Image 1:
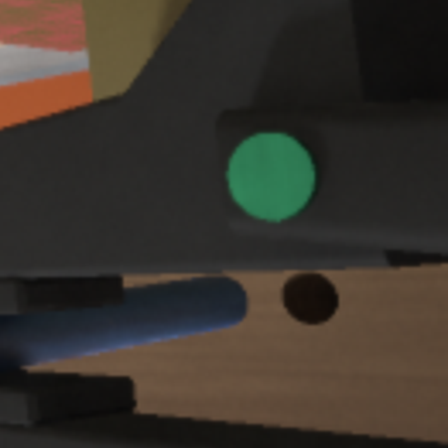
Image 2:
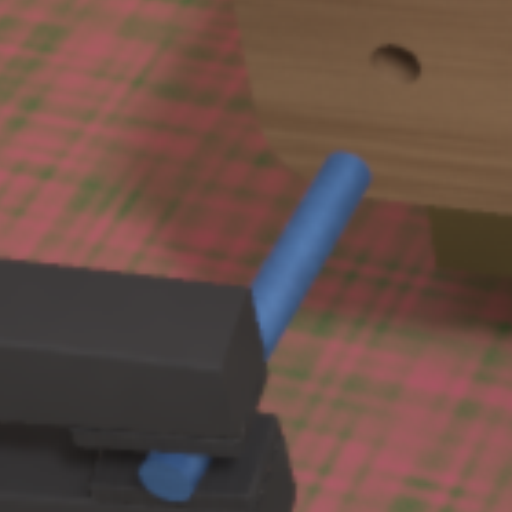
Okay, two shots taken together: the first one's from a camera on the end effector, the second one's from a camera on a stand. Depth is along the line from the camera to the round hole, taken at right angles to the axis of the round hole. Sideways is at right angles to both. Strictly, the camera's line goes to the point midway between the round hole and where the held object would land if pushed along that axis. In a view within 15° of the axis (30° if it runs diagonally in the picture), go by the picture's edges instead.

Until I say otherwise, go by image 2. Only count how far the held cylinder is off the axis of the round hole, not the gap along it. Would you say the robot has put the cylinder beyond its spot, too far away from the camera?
Yes

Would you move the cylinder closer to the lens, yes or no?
Yes

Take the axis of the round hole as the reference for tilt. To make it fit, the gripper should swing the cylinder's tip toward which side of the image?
Left
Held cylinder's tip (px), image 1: (220, 301)
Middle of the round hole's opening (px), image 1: (309, 297)
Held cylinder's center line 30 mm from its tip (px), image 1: (34, 332)
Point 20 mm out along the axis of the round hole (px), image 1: (194, 310)
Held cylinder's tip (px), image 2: (347, 171)
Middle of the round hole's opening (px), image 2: (395, 64)
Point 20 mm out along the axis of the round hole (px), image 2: (338, 193)
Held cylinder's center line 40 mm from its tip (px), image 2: (182, 452)
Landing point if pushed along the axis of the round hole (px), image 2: (394, 69)
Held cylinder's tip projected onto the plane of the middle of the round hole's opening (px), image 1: (311, 291)

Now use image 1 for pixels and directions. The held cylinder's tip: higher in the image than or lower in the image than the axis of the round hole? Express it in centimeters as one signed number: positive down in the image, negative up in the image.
-0.1
